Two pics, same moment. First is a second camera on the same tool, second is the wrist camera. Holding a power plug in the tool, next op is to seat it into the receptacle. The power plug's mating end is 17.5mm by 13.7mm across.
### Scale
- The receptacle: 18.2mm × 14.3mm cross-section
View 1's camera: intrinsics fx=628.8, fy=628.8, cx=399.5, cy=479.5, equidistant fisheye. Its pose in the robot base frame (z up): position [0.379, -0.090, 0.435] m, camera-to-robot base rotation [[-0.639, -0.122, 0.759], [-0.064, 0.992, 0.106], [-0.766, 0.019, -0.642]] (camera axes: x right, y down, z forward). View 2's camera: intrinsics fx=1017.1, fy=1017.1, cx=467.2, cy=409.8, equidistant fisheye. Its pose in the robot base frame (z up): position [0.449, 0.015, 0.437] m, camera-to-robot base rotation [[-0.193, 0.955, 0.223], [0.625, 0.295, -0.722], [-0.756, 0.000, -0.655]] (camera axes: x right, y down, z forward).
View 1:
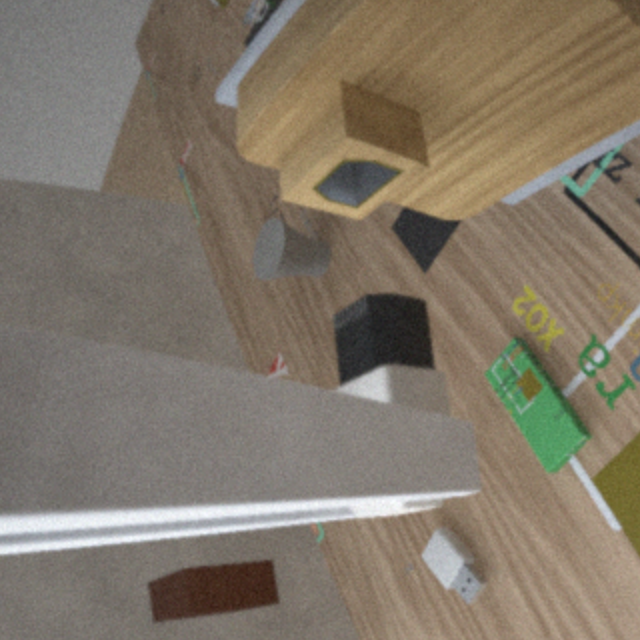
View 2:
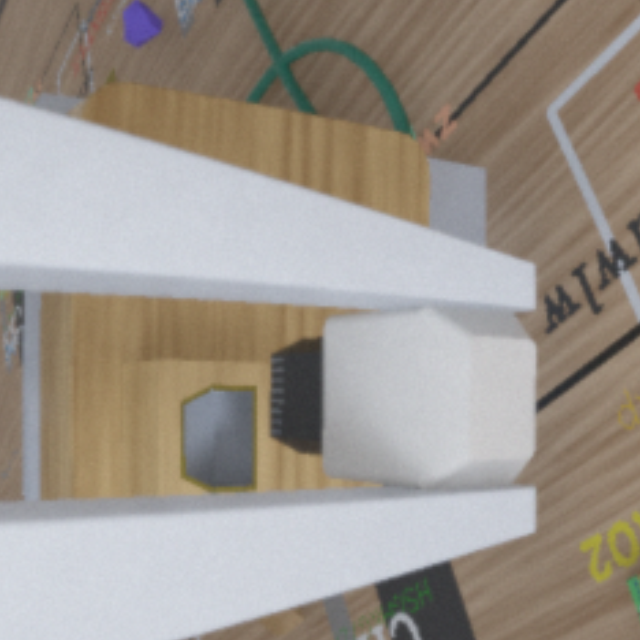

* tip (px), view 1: (375, 309)
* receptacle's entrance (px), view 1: (354, 182)
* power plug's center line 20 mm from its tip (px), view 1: (385, 398)
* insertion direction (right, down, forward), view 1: [-0.13, -0.98, 0.12]
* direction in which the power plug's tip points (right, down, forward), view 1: [-0.12, -0.99, 0.11]
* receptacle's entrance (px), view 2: (219, 438)
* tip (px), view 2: (307, 396)
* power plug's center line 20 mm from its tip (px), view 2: (385, 397)
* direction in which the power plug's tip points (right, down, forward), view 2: [-0.66, -0.02, 0.75]
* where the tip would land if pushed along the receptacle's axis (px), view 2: (196, 398)
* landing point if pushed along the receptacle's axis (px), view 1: (356, 161)
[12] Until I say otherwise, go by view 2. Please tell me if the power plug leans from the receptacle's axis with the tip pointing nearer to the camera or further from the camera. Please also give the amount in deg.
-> 0.2° nearer
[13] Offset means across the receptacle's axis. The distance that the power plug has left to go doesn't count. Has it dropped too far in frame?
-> No
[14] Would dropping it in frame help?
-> Yes
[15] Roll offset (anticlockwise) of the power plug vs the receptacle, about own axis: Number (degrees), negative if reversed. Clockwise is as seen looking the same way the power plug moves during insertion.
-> 0.0
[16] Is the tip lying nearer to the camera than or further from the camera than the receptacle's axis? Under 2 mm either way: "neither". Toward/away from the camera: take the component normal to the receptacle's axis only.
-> nearer
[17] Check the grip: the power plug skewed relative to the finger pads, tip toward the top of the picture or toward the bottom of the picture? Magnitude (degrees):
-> 1.0° up
